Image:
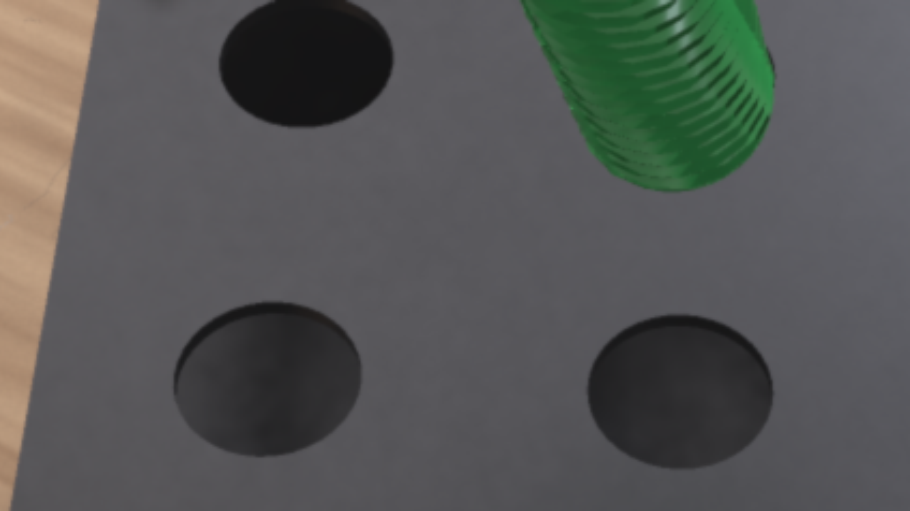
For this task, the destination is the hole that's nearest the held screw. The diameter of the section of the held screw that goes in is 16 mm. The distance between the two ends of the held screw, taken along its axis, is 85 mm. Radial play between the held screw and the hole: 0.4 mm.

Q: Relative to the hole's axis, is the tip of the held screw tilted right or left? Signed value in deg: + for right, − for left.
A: 9

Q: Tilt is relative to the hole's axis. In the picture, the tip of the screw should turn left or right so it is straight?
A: left

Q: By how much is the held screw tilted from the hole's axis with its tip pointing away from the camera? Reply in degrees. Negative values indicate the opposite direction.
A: 18

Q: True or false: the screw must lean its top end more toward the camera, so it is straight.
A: False

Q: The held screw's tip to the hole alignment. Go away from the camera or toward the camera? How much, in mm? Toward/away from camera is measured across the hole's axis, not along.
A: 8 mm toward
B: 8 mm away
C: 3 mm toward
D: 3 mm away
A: C

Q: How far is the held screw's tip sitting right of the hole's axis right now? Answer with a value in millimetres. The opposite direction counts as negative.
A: -1

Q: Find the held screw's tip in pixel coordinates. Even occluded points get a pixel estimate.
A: (677, 101)

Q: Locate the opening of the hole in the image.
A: (680, 390)

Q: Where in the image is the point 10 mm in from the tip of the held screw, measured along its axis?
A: (658, 50)

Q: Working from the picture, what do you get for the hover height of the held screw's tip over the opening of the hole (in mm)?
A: 36 mm

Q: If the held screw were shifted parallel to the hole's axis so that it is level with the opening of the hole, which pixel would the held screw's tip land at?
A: (671, 361)

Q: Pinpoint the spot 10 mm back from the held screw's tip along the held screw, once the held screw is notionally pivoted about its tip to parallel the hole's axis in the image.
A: (679, 15)
